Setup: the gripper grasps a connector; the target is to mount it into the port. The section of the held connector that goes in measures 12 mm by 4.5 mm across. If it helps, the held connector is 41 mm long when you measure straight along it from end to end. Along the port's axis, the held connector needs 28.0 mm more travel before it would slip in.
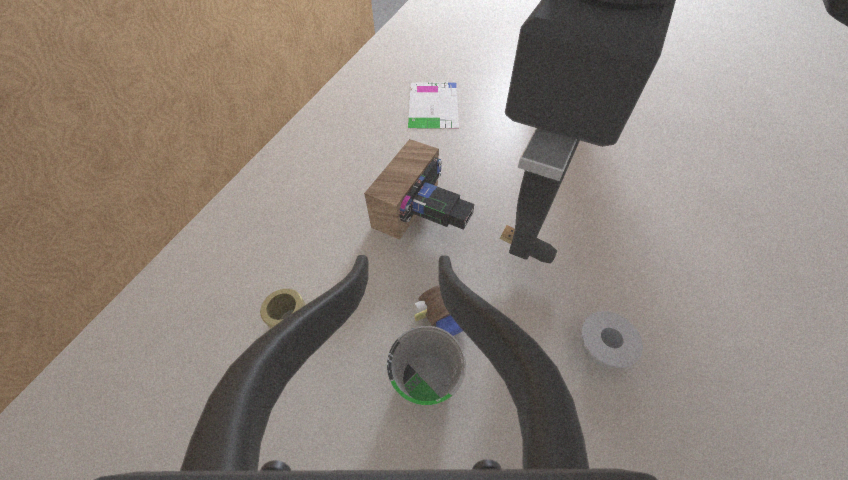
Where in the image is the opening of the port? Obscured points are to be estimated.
(469, 216)

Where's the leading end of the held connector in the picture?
(503, 231)

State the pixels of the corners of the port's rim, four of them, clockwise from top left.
(472, 209), (471, 213), (465, 224), (466, 220)

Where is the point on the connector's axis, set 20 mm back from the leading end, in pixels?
(527, 243)

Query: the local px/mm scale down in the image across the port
1.3

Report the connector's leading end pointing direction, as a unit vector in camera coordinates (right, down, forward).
[-0.87, -0.46, 0.16]

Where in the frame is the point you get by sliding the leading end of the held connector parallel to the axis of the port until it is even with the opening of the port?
(468, 218)

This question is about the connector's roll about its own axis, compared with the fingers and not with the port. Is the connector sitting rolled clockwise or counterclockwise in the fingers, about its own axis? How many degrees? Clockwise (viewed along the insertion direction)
Unclear from this view: somewhere between 17° clockwise and 13° counterclockwise. I'd look again from closer, or from another side.

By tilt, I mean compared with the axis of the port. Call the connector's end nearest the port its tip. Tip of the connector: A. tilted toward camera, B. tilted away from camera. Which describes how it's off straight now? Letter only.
A

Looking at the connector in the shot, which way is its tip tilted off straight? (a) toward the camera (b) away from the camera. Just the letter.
a

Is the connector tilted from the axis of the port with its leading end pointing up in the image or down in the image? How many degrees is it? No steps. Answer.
6° up

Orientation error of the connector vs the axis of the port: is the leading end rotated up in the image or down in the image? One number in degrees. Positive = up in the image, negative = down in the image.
6

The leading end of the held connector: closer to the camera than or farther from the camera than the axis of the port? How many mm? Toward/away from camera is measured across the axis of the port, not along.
Hard to tell from this view: probably between 4.0 mm closer and 13.0 mm farther. A closer look or another angle would help.

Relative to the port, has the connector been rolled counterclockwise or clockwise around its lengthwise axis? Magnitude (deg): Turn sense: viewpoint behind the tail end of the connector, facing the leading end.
Can't tell exactly from this view: somewhere between 19° clockwise and 11° counterclockwise. A closer look or another angle would help.

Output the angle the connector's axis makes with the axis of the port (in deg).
9

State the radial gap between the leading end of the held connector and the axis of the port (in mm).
2.0
